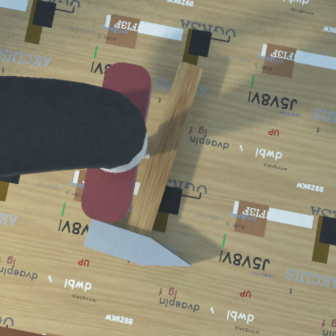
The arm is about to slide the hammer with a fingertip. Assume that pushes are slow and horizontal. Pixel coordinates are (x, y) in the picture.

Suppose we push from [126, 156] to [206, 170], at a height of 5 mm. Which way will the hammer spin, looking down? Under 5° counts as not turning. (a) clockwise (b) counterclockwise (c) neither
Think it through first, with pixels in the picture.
In the picture, it goes mostly right.
The center of mass is at [133, 235].
The push's line passes above the center of mass.
Pushing right, above the center of mass, turns it clockwise.
Answer: a
